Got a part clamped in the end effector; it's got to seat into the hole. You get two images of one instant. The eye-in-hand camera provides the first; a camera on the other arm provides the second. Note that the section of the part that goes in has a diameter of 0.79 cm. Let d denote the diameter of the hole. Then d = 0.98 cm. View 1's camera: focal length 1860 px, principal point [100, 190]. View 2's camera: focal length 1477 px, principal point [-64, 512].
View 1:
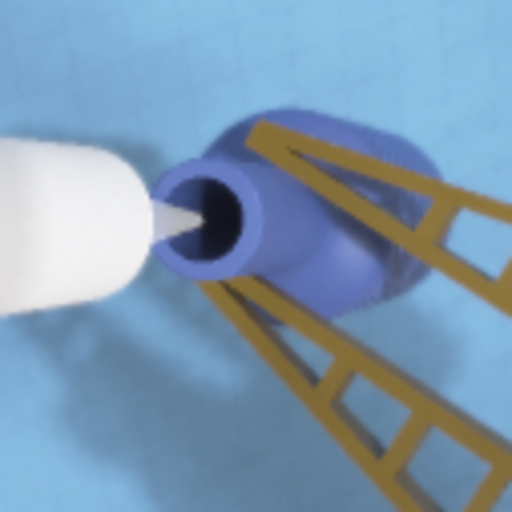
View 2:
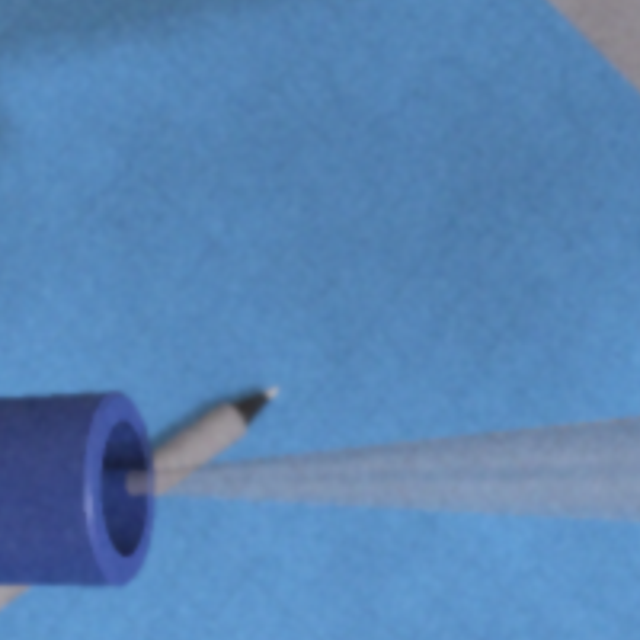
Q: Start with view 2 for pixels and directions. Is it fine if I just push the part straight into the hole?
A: Yes. It's lined up and straight, so slide it straight in.
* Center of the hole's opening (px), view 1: [202, 219]
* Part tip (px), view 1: [195, 220]
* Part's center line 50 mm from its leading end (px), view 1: [59, 224]
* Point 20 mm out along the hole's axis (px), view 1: [156, 220]
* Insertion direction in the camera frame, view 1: [0.29, 0.01, 0.96]
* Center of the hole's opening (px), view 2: [125, 488]
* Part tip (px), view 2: [130, 482]
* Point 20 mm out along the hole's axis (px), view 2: [416, 481]
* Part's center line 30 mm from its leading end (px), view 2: [586, 470]
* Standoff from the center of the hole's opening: 0.0002 m
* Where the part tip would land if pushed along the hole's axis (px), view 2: [128, 482]
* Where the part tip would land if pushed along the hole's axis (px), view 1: [196, 220]
